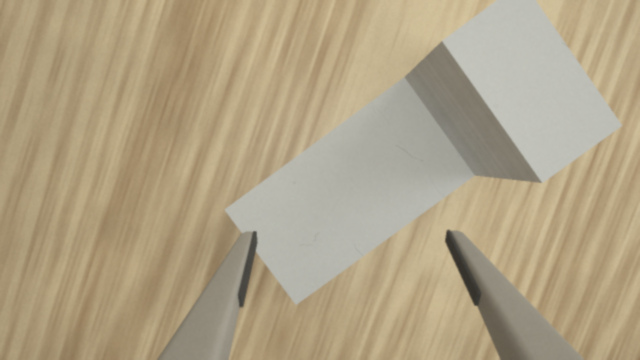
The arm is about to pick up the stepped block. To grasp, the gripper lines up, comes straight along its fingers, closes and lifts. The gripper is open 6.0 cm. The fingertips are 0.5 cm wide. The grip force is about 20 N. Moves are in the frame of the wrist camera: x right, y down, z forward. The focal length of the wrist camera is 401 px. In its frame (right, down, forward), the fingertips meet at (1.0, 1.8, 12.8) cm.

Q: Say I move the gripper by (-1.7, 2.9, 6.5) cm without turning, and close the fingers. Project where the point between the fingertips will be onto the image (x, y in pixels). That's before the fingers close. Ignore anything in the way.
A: (305, 276)

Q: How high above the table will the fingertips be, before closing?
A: 0.9 cm

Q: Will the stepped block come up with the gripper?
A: No.
